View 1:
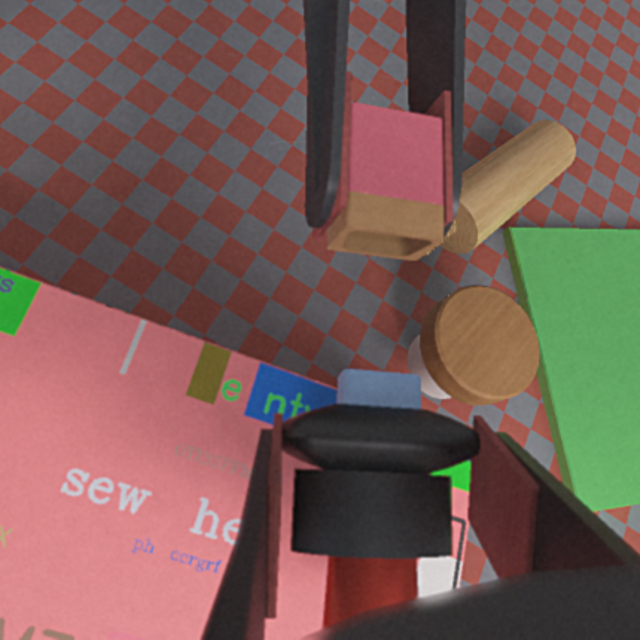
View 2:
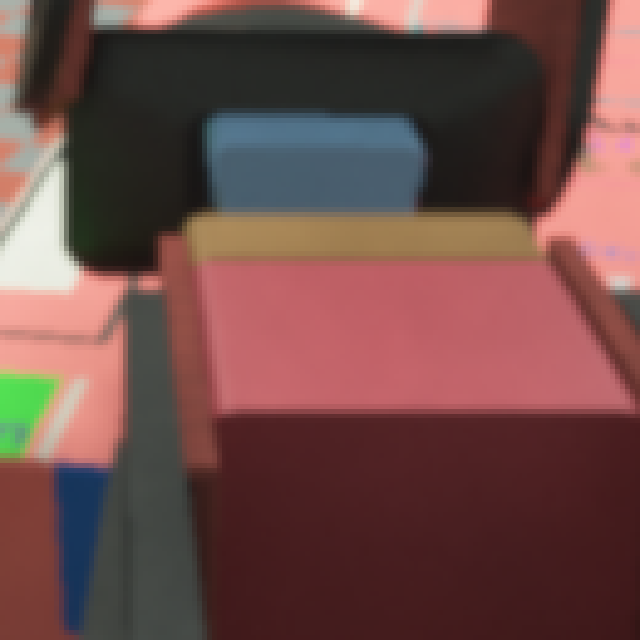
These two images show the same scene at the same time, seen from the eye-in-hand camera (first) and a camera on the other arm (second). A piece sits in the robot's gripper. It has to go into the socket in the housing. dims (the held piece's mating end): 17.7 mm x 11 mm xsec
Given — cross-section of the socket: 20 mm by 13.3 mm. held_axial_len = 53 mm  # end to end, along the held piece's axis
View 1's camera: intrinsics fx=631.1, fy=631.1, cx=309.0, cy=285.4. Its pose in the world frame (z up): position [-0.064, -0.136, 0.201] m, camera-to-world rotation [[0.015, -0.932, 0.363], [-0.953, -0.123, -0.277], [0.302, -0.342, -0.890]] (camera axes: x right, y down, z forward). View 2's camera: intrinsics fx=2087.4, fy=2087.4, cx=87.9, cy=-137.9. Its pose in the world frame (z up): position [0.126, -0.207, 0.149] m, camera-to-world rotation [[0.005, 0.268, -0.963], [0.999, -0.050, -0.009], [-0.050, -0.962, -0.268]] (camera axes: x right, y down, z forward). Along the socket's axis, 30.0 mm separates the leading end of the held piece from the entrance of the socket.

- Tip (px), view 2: (317, 207)
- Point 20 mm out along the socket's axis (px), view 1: (382, 329)
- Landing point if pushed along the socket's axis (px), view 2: (364, 354)
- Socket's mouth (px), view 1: (383, 244)
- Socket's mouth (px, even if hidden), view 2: (354, 331)
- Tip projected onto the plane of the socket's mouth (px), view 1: (378, 246)
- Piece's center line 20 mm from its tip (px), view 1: (374, 469)
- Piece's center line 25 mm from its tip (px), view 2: (288, 118)
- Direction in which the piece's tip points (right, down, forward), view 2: [0.00, 0.17, -0.99]
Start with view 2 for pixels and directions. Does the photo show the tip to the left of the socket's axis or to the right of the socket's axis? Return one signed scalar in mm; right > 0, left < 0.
0.2
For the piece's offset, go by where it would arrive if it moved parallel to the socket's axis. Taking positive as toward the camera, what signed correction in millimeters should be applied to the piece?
+1.8 mm
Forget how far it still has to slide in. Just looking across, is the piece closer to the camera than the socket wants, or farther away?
farther away
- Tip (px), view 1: (376, 374)
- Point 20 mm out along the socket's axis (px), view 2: (321, 230)
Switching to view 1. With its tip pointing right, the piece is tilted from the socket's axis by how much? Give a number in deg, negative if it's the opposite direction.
0.0
